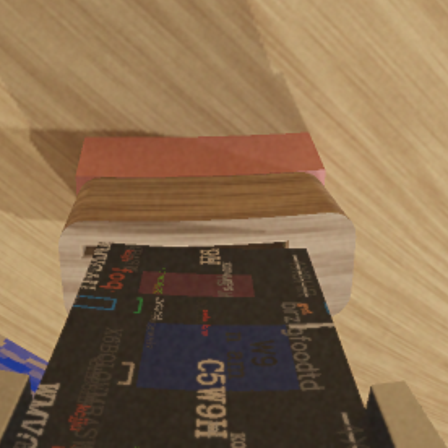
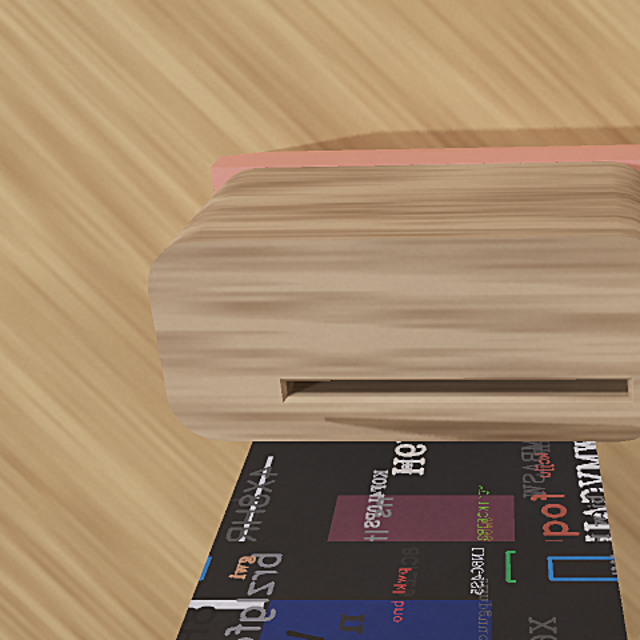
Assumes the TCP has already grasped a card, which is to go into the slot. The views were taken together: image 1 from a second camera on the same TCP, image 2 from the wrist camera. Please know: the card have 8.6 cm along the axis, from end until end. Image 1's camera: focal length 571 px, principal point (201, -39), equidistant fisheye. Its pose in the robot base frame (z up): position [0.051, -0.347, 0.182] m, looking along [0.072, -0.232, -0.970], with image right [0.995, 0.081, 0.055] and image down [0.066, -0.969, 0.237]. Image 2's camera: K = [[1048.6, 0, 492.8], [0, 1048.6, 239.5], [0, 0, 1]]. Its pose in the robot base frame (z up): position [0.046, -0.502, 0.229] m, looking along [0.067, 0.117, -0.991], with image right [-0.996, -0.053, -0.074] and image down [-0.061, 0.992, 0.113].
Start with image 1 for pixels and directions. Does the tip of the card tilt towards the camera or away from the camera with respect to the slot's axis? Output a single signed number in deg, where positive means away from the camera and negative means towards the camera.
0

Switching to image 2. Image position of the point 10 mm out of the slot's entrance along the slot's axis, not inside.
(448, 423)

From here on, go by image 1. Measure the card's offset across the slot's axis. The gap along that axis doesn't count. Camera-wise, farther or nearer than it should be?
Nearer

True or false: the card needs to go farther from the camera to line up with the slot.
True

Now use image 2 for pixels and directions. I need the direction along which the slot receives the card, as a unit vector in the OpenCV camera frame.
[0.07, -0.38, 0.92]

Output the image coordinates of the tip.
(424, 443)

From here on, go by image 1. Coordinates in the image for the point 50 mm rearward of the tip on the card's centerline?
(200, 366)

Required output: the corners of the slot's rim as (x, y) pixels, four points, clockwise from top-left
(82, 246), (286, 242), (286, 252), (83, 256)

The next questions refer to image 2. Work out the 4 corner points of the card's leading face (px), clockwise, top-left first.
(261, 440), (586, 440), (586, 445), (262, 445)

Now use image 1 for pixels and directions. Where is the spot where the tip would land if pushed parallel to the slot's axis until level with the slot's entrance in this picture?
(200, 236)

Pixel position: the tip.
(202, 249)

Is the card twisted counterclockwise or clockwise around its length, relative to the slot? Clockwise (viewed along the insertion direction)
Clockwise

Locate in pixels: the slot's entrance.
(184, 252)

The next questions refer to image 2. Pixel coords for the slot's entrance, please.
(455, 390)

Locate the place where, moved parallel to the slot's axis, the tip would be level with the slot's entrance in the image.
(430, 416)

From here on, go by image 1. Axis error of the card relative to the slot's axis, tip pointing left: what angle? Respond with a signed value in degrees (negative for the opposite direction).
-4

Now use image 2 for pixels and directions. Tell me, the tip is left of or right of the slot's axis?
Left

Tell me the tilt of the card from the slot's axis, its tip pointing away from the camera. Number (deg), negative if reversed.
1
